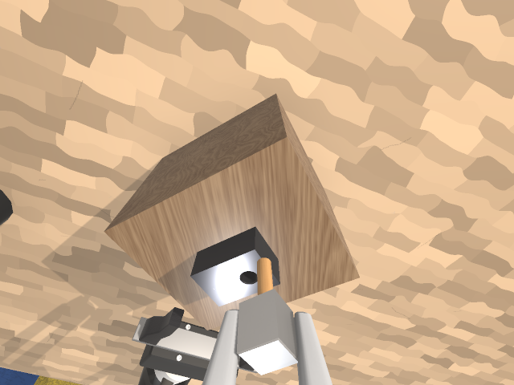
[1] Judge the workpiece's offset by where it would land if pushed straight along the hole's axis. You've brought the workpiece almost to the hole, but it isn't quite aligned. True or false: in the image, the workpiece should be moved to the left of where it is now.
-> True
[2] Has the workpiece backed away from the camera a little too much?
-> No
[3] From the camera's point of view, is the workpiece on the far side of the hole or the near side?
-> The near side
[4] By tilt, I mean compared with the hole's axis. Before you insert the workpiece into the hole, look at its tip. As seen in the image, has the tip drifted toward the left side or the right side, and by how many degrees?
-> The left side, 2 degrees
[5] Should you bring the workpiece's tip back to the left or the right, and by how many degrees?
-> The right, 2°
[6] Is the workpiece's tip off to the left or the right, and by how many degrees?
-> The left, 2°
